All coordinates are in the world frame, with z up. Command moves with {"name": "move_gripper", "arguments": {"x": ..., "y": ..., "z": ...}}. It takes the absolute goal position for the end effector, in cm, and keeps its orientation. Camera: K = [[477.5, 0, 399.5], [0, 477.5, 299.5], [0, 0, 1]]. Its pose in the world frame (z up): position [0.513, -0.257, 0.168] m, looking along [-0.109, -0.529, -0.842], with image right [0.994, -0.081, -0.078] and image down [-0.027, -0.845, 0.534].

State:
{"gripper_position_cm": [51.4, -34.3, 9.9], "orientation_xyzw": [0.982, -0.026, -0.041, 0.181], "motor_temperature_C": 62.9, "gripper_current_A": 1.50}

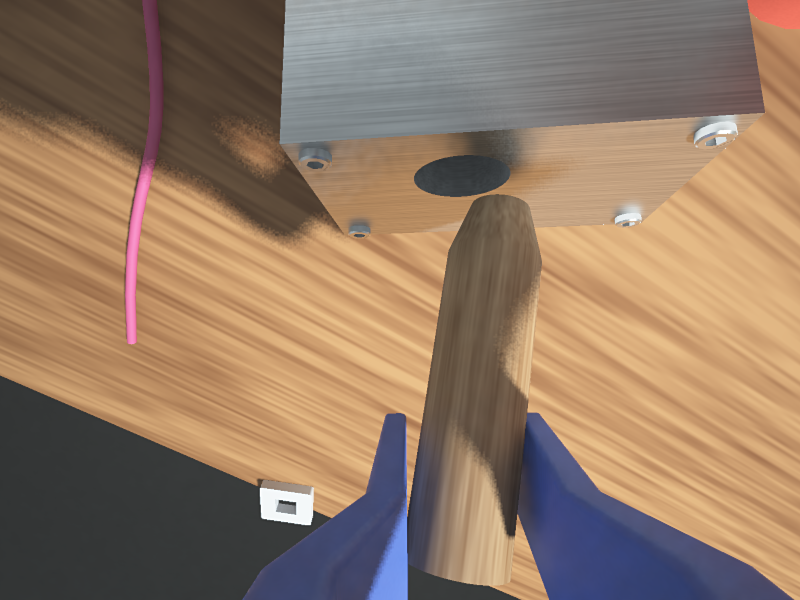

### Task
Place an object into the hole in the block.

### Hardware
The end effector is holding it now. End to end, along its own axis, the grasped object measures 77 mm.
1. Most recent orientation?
[0.982, -0.026, -0.041, 0.181]
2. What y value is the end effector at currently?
-34.3 cm
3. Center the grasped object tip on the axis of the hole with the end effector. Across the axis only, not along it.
{"name": "move_gripper", "arguments": {"x": 50.5, "y": -33.8, "z": 10.5}}
